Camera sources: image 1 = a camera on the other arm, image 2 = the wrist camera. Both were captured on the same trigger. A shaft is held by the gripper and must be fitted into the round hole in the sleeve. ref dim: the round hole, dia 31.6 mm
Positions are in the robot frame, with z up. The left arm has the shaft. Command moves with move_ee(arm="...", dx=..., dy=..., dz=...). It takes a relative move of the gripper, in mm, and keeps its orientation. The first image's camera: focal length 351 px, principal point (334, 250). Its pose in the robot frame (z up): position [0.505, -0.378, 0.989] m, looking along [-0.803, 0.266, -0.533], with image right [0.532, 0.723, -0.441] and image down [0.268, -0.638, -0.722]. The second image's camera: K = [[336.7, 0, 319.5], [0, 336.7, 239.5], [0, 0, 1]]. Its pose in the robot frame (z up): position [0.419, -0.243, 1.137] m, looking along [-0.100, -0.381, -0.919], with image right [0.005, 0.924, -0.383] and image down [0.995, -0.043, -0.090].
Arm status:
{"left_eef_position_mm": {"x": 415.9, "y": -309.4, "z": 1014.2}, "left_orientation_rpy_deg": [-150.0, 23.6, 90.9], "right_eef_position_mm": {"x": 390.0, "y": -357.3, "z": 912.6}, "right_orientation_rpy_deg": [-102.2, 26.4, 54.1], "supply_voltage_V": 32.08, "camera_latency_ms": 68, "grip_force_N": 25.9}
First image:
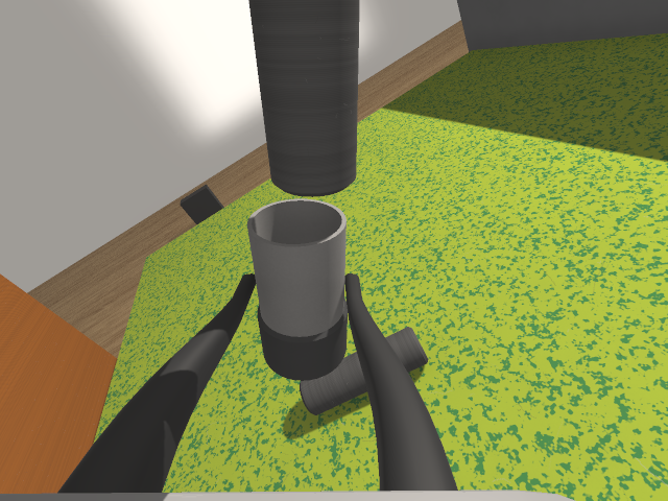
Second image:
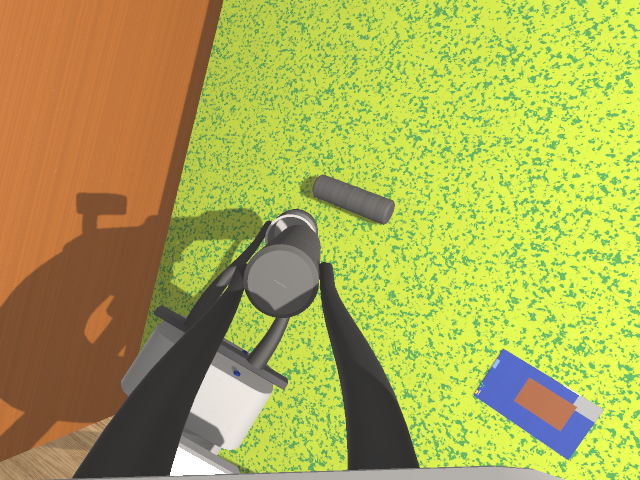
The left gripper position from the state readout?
{"x": 415.9, "y": -309.4, "z": 1014.2}
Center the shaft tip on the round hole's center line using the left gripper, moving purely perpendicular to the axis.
move_ee(arm="left", dx=-2.2, dy=-5.3, dz=2.8)
